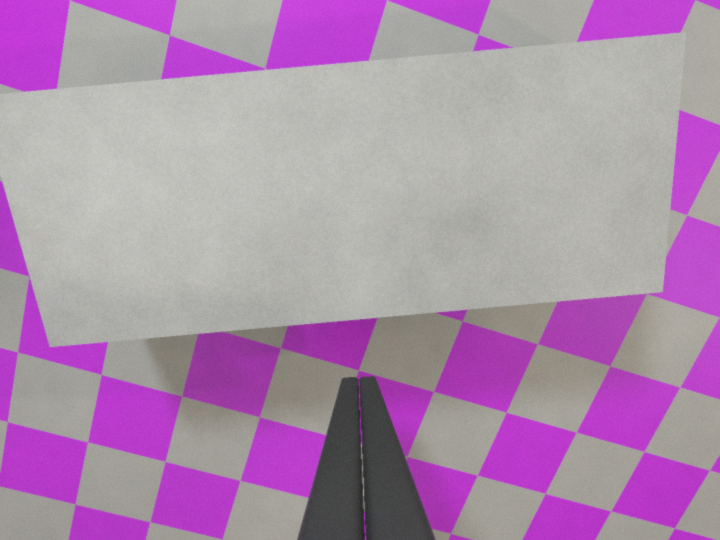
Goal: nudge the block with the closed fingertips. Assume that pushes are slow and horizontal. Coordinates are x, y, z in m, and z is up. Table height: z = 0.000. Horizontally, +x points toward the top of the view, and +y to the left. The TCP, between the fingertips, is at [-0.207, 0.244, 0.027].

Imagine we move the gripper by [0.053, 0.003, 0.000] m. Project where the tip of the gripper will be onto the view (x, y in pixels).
[349, 216]

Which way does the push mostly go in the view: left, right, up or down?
up

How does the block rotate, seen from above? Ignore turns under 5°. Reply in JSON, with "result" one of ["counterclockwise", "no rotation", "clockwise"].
{"result": "no rotation"}
